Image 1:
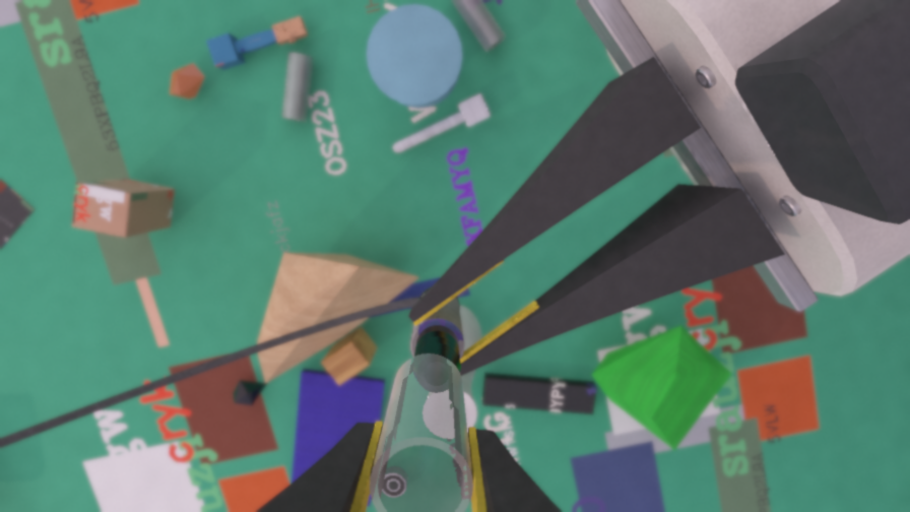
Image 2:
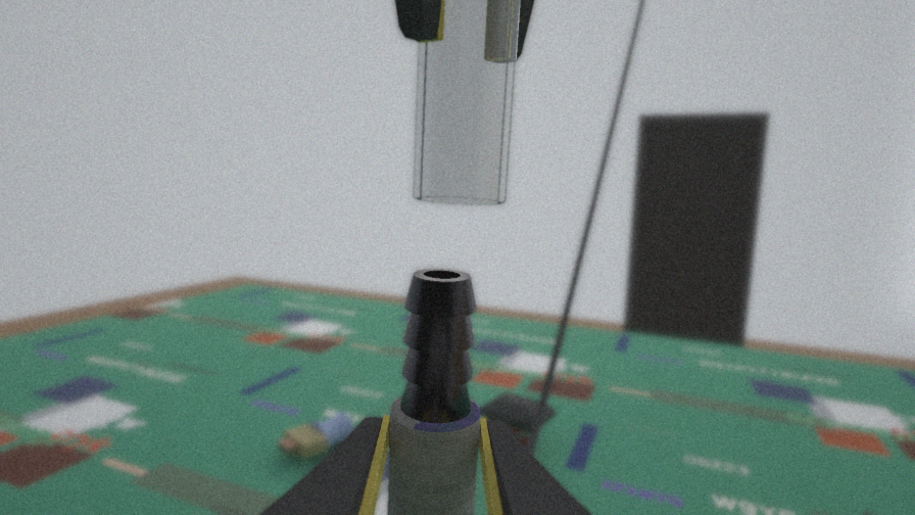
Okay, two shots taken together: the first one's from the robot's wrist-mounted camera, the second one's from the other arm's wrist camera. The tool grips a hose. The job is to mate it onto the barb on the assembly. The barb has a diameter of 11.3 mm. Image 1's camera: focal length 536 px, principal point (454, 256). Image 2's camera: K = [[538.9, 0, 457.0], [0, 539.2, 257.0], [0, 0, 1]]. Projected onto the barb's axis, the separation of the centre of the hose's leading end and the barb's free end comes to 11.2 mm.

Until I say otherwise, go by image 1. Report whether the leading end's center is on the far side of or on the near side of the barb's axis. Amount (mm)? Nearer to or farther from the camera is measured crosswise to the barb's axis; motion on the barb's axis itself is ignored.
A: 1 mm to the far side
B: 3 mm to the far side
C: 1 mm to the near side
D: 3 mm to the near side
C
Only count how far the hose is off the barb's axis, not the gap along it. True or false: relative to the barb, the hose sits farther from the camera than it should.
False
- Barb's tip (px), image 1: (436, 374)
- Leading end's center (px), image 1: (428, 386)
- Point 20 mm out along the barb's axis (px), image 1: (435, 411)
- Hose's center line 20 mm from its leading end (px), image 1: (425, 431)
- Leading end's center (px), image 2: (459, 200)
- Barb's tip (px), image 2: (442, 274)
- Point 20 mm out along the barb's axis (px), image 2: (448, 138)
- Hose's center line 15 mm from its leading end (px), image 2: (464, 94)
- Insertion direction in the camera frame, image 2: [-0.05, 0.98, 0.19]
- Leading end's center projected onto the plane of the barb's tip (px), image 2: (455, 274)
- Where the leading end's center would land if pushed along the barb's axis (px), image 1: (429, 368)
